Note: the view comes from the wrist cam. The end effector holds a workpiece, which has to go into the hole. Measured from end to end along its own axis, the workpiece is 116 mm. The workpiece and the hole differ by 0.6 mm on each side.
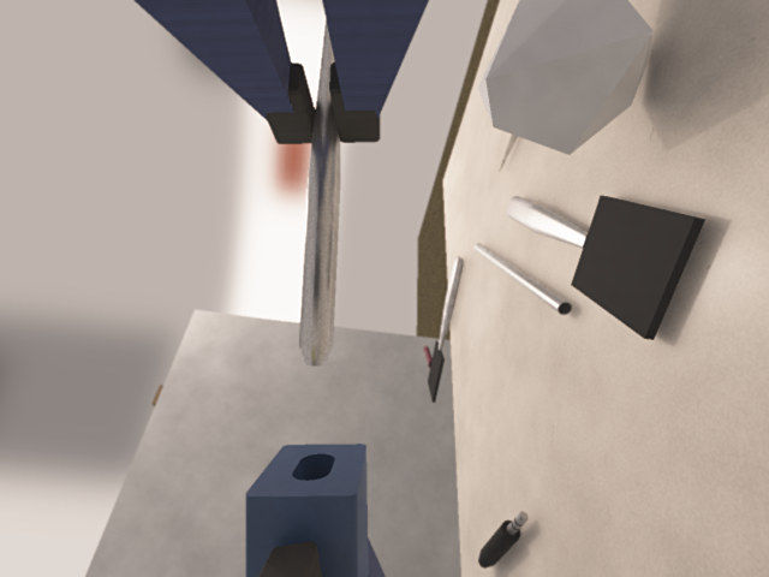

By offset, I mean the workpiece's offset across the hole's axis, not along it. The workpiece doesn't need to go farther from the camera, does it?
No, it doesn't.

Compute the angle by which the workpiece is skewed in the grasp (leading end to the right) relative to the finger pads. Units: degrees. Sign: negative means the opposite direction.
-3

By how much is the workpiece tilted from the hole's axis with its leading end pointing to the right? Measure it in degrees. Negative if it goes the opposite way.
-3

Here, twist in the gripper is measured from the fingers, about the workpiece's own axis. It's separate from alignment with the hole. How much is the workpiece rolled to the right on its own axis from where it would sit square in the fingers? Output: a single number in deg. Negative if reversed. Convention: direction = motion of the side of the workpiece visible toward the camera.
0

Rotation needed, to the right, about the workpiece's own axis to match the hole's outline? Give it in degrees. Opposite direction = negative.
0

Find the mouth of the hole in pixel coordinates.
(314, 466)

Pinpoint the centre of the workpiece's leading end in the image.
(315, 364)

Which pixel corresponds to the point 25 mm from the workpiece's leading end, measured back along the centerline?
(321, 242)

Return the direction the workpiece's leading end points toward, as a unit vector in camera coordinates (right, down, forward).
[-0.03, 0.99, -0.11]

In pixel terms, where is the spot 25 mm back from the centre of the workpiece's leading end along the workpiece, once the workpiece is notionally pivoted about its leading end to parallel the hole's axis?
(314, 240)

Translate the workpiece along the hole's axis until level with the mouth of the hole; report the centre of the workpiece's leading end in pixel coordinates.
(316, 461)

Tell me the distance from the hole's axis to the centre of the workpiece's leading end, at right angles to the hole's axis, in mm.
2.2
